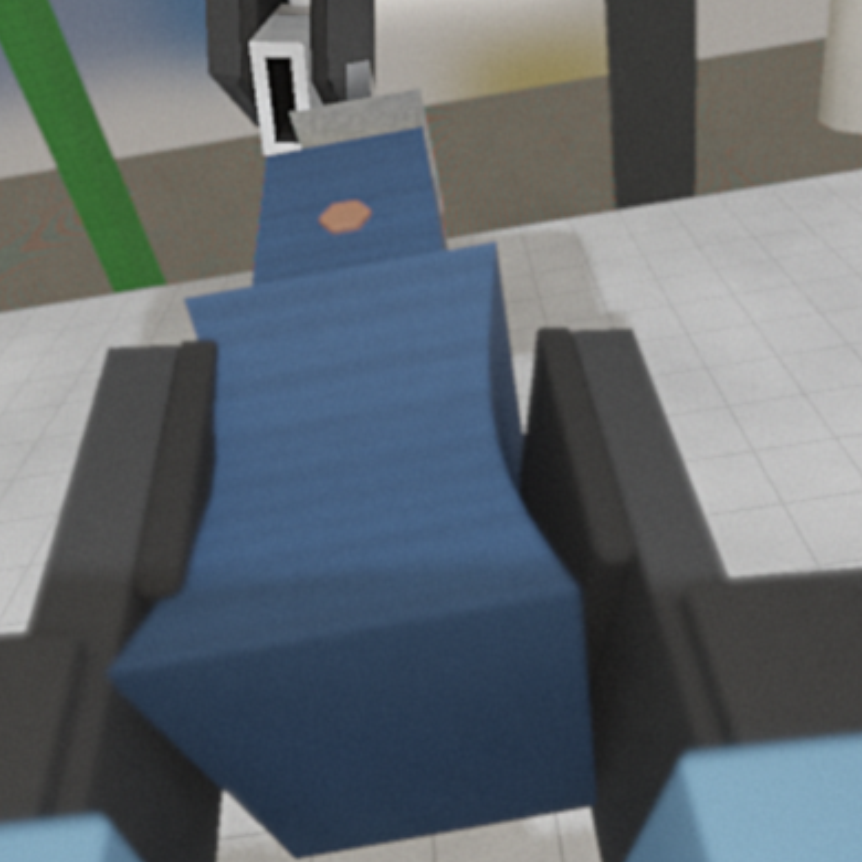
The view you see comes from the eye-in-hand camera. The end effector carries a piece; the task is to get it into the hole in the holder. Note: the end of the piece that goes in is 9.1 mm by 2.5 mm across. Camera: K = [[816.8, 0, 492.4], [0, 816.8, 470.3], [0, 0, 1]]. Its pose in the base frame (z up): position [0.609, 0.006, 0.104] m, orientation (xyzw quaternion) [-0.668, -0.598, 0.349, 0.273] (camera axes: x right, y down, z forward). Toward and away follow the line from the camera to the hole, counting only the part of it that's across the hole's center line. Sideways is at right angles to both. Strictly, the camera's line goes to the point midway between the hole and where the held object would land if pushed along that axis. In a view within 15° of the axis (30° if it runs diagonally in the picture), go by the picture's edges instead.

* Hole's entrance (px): (283, 101)
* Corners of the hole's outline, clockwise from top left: (265, 57), (290, 58), (299, 142), (275, 142)
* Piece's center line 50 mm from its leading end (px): (384, 394)
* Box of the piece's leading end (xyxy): [347, 61, 385, 139]
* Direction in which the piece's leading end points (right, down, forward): [-0.13, -0.74, 0.66]
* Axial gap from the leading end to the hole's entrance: 2.7 mm
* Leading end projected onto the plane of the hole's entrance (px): (369, 95)

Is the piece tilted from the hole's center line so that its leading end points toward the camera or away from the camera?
Toward

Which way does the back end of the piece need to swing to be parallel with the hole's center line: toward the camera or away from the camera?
Toward

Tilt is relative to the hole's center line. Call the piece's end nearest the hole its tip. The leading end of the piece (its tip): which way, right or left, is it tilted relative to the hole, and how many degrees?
Left, 9°

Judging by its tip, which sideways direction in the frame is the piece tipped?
Left

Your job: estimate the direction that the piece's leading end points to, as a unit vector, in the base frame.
[-0.98, -0.06, 0.19]

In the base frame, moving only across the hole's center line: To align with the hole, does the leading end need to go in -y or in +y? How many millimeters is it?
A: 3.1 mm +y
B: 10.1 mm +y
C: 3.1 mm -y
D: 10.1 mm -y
D

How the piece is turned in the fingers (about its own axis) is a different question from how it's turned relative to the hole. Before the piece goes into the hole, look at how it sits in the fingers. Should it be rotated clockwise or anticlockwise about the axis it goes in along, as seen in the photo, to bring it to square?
It should be rotated clockwise.

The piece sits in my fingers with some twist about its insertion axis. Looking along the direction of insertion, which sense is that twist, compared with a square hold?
Counterclockwise

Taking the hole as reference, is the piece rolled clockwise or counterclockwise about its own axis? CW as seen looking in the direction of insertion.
Counterclockwise

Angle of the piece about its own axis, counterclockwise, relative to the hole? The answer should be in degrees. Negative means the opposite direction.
10

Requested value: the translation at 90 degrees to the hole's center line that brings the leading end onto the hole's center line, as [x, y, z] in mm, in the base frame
[0.0, -10.1, 0.8]

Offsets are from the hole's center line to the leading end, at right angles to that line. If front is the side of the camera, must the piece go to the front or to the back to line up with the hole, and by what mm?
To the back, 5.6 mm.

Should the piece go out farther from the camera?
Yes
